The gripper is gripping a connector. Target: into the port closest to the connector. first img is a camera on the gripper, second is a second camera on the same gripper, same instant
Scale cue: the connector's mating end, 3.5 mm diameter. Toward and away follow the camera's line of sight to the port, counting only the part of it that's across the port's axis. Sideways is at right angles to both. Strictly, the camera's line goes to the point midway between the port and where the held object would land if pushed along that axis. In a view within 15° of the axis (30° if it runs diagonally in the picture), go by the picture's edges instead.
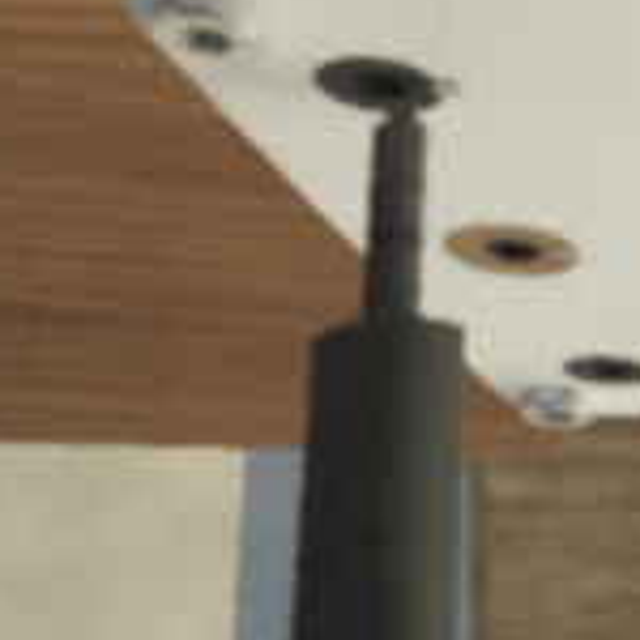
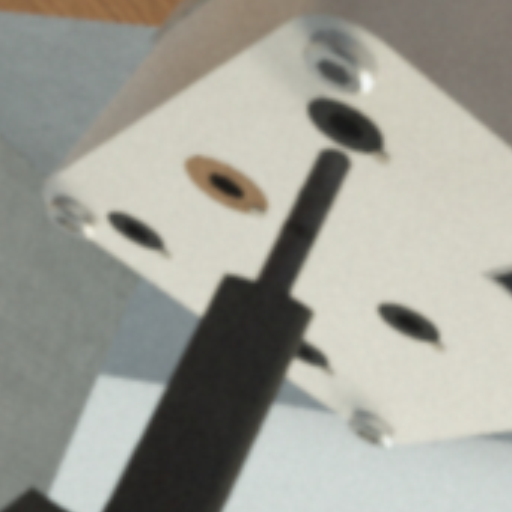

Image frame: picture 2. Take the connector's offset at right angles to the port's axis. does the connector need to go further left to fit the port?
yes
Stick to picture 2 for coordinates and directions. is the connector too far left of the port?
no
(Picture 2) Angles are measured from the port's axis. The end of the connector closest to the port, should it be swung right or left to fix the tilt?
It should be swung right.
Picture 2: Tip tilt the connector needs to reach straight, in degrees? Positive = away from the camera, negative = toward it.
+10°
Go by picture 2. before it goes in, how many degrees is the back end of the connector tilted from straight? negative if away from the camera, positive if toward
-10°
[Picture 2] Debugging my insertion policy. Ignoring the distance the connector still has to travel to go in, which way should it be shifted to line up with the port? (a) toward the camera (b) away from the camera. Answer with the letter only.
a
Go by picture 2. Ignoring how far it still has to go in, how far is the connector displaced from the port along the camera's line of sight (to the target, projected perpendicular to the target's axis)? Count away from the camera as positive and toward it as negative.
+1.9 mm
